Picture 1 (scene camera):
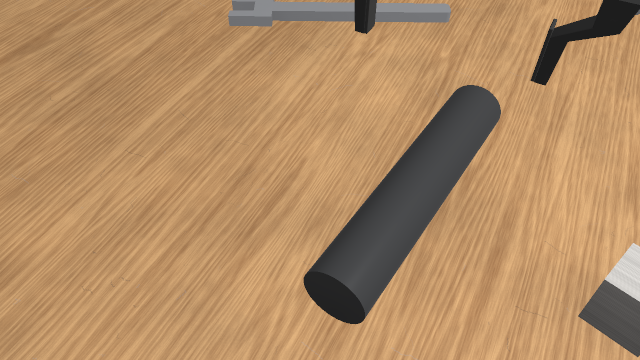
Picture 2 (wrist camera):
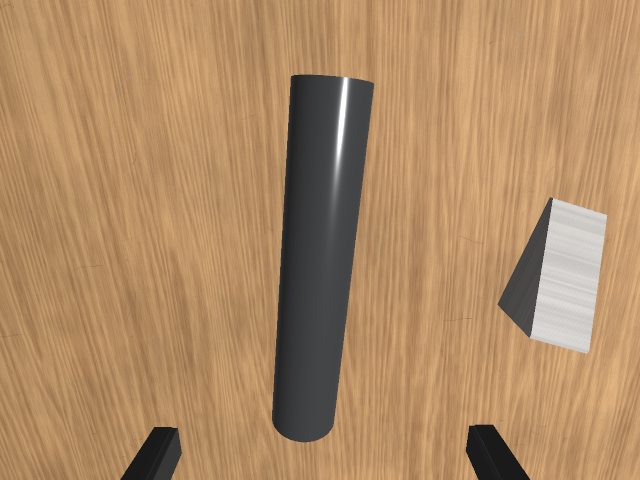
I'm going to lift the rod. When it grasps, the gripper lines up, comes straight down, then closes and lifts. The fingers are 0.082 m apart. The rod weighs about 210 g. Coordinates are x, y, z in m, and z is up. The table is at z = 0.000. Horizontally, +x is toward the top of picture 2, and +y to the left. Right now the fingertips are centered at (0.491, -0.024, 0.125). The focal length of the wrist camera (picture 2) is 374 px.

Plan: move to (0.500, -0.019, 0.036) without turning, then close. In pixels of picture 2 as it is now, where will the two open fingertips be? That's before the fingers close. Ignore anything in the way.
(231, 281) and (392, 280)

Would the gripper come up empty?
Yes
